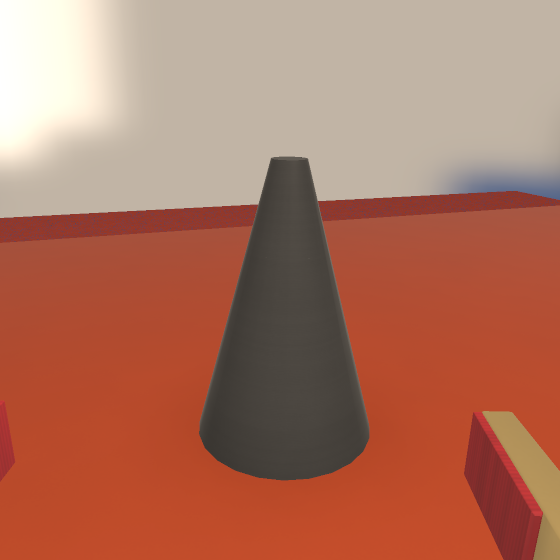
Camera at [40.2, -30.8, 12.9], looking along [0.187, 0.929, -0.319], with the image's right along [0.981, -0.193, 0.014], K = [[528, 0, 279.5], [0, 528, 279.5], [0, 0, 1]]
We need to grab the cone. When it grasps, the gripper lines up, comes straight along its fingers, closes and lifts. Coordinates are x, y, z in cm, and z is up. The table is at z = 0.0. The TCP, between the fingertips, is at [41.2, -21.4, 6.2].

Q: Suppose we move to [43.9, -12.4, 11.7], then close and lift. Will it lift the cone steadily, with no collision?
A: No

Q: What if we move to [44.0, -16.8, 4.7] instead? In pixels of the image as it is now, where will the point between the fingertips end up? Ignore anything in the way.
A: [312, 381]
